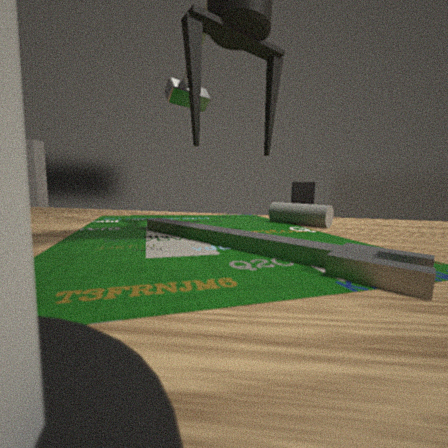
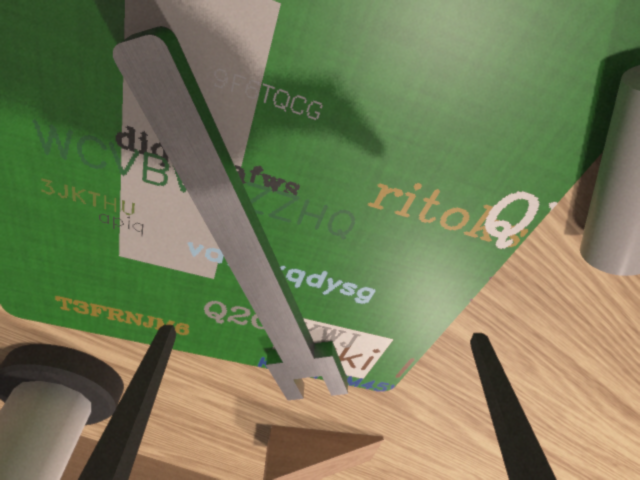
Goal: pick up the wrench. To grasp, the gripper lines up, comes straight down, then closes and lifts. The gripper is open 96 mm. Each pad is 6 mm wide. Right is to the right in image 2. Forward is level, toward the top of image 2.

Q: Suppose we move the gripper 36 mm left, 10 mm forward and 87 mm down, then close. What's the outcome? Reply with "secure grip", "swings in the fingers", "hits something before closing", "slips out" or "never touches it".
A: swings in the fingers

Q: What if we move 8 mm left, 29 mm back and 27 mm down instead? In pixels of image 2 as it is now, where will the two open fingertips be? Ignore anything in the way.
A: (190, 319) and (417, 325)

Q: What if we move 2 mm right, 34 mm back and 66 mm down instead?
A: (232, 263) and (424, 268)

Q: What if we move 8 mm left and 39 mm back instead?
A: (178, 390) and (427, 397)
